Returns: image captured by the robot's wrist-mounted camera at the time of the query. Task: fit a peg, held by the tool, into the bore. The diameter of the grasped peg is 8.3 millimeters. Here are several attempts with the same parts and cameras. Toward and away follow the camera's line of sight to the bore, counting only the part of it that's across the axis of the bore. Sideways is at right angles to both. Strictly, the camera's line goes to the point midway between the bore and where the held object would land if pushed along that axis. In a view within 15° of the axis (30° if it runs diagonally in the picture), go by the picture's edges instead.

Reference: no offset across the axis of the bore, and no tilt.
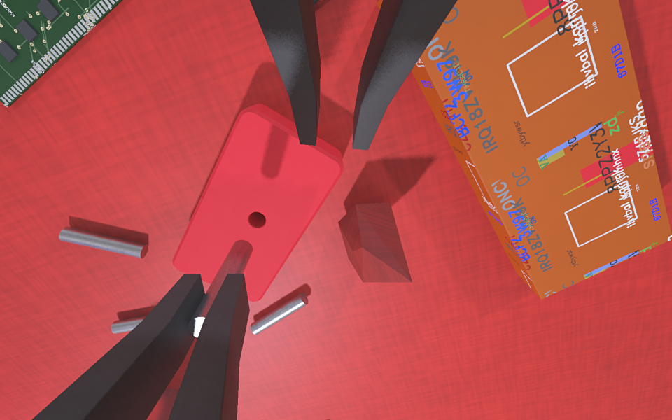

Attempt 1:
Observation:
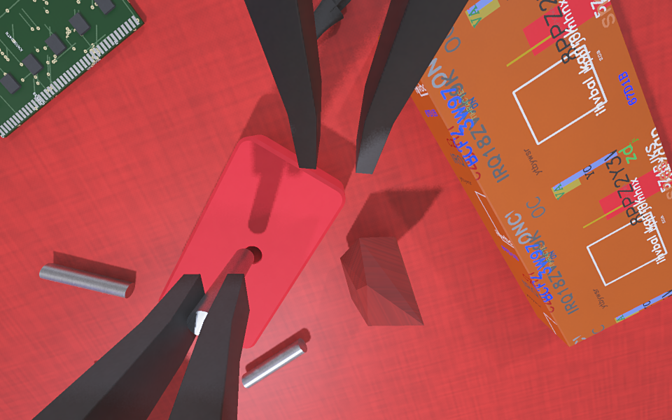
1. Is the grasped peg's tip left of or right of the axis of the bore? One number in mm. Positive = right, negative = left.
-0.3
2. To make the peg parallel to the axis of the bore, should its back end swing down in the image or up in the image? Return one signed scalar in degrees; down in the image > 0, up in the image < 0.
0
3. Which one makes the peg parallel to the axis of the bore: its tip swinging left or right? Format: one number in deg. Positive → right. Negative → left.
0
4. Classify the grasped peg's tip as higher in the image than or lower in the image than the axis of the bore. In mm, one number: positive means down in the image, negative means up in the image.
-3.9
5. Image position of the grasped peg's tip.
(244, 257)
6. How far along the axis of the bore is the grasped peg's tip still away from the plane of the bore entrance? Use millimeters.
10.9 mm
